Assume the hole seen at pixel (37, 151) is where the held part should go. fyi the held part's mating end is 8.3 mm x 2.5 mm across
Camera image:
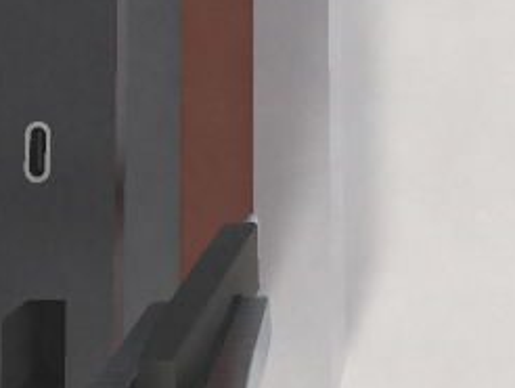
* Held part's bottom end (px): (251, 238)
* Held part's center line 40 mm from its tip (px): (174, 368)
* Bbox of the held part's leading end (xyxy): [244, 213, 259, 263]
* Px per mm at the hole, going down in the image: 5.9
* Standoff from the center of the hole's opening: 3 mm
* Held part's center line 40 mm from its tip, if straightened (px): (181, 374)
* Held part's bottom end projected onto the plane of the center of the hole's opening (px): (255, 231)
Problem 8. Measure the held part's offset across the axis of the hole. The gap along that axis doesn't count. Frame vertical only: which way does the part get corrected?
Toward the top
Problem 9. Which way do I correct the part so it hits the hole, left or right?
left
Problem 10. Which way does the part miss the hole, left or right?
right
